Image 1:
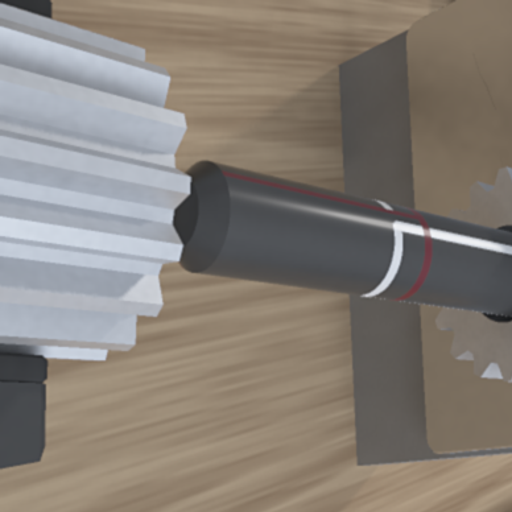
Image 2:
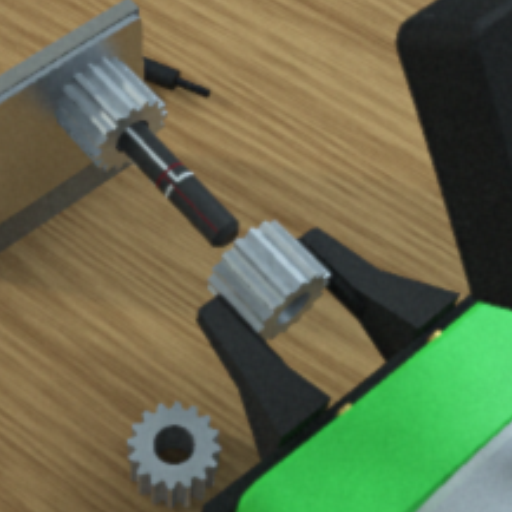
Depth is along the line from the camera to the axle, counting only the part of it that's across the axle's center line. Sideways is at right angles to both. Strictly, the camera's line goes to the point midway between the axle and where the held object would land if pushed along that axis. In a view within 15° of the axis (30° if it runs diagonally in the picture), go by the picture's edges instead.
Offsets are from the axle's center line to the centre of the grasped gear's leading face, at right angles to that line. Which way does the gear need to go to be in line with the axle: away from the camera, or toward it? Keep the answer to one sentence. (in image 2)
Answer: It needs to go toward the camera.
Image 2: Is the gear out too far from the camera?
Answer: Yes
